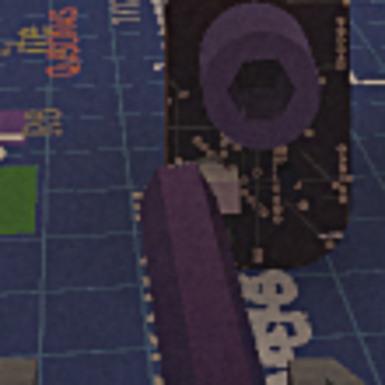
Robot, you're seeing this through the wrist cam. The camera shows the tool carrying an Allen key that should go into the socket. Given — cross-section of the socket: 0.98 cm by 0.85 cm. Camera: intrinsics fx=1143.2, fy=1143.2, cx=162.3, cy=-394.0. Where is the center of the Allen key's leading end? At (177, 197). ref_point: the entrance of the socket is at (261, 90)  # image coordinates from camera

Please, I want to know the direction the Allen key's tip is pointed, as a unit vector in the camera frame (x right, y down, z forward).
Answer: [-0.09, 0.00, 1.00]

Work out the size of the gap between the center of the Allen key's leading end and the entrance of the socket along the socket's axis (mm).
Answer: 28.2 mm

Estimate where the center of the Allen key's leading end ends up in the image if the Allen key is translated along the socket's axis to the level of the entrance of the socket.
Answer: (174, 95)

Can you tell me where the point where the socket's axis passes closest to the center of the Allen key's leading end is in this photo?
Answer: (282, 191)

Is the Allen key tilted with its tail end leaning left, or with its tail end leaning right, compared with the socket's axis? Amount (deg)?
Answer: Right, 5°

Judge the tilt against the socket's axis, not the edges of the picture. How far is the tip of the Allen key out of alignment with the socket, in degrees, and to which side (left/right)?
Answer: 5 degrees, left

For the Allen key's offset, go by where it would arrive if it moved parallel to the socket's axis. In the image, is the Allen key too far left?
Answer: Yes

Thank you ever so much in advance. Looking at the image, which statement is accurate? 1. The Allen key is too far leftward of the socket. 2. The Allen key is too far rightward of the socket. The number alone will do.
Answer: 1

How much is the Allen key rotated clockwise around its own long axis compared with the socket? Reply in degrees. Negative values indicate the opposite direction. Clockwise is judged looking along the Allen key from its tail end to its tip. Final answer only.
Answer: 1
